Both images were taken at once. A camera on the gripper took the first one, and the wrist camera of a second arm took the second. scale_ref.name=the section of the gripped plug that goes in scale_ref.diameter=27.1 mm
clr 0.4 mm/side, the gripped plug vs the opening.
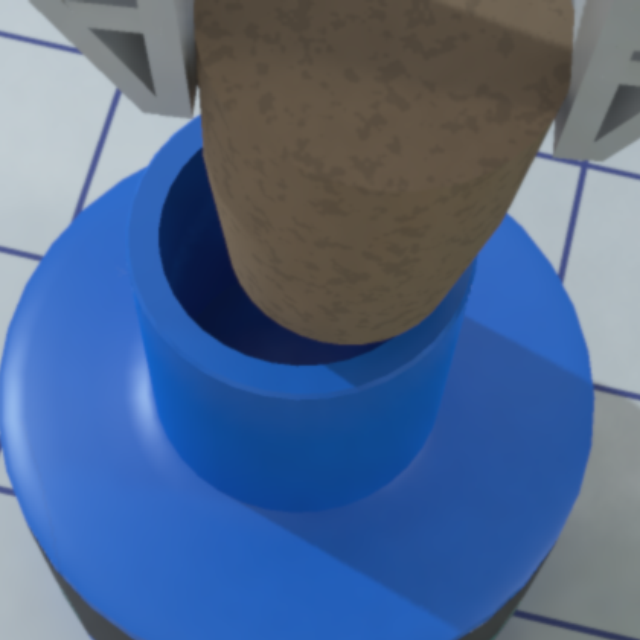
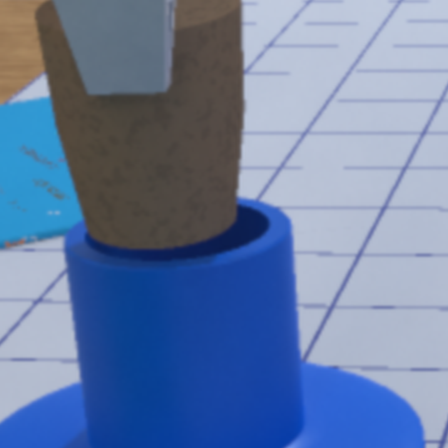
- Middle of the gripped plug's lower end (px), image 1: (344, 238)
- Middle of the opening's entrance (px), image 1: (302, 235)
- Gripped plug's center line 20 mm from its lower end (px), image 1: (369, 113)
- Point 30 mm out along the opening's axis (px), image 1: (308, 35)
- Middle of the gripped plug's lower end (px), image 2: (161, 220)
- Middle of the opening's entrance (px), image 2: (177, 229)
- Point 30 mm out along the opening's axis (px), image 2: (157, 26)
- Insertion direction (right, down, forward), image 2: [0.06, 0.87, 0.49]
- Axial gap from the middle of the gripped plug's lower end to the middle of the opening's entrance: 2.9 mm
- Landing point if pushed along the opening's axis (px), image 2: (163, 238)
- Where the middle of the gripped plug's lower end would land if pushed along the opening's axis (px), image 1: (343, 254)

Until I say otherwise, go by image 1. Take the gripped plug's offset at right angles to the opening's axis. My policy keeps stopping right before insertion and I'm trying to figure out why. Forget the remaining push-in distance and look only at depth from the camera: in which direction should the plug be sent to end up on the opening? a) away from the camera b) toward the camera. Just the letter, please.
a

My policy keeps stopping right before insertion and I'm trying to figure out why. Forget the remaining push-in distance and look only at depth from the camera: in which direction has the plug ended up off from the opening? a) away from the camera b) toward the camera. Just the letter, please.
b

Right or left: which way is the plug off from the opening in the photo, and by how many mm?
Right, 4.1 mm

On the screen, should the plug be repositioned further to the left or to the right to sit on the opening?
It should be repositioned further to the left.

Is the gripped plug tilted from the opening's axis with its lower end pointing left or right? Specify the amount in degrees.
3° left

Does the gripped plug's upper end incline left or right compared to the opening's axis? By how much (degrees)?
3° right
